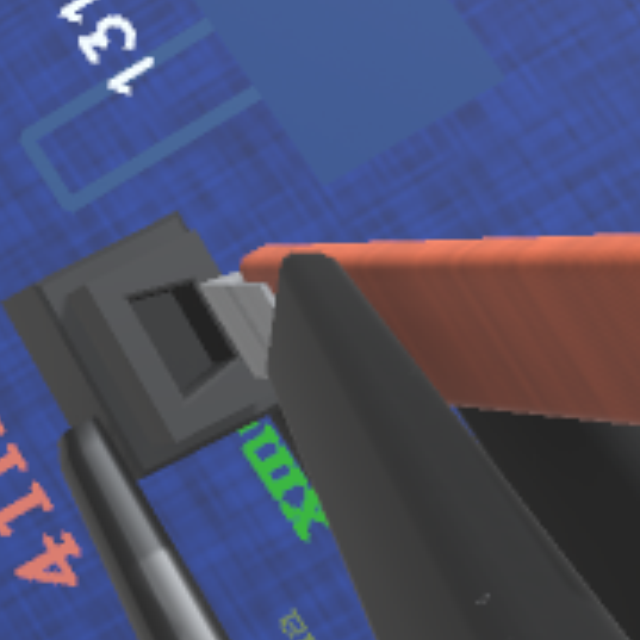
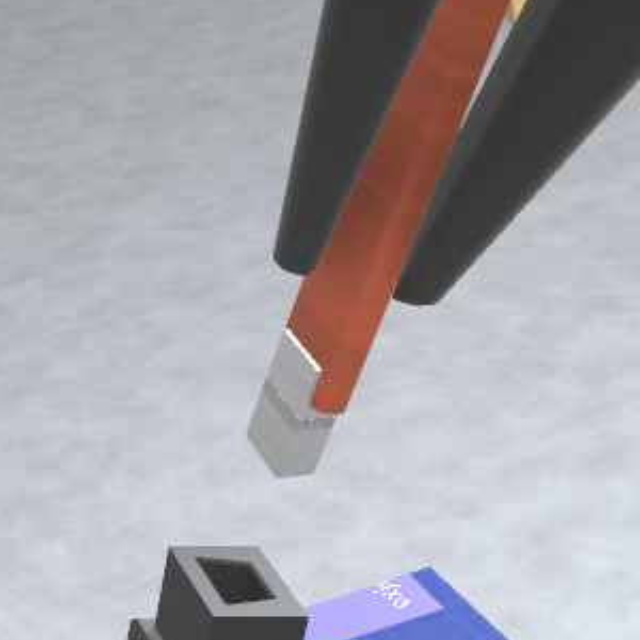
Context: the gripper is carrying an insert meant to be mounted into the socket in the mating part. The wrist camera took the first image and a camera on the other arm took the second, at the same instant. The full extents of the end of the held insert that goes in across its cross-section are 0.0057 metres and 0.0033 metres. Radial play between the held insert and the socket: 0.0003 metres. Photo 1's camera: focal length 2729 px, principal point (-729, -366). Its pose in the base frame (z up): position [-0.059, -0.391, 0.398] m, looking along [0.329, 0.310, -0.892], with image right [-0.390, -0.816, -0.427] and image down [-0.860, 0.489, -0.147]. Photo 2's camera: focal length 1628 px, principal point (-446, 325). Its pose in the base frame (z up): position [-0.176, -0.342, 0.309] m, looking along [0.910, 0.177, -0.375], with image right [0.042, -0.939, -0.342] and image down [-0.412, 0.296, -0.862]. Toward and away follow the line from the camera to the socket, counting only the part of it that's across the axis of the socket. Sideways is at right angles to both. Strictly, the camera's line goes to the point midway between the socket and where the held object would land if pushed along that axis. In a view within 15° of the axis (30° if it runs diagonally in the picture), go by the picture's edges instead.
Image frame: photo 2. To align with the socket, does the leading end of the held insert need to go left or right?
Left
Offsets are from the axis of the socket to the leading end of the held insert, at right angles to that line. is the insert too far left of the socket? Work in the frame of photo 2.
no
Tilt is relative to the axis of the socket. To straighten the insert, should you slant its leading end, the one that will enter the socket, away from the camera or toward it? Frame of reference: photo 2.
toward
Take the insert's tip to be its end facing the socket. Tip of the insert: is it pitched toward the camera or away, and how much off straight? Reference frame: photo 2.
Away, 4.6°
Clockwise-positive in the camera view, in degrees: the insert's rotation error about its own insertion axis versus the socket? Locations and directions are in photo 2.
-3.3°
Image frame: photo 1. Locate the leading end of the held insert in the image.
(249, 316)
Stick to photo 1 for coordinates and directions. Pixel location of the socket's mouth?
(185, 334)
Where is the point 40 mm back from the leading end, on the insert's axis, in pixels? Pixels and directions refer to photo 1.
(586, 329)
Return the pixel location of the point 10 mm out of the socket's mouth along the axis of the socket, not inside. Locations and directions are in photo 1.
(220, 323)
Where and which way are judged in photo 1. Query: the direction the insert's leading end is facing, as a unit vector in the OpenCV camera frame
[0.00, 0.23, 0.97]
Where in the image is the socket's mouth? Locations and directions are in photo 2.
(236, 580)
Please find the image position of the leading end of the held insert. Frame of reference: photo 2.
(280, 457)
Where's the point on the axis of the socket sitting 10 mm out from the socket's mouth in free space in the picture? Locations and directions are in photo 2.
(258, 472)
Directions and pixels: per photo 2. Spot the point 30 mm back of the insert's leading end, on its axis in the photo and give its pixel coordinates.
(416, 104)
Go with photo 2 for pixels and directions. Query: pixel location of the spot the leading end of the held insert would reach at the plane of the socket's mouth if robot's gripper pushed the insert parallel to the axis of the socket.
(254, 582)
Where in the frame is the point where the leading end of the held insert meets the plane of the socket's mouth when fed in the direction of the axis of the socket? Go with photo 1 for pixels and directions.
(207, 329)
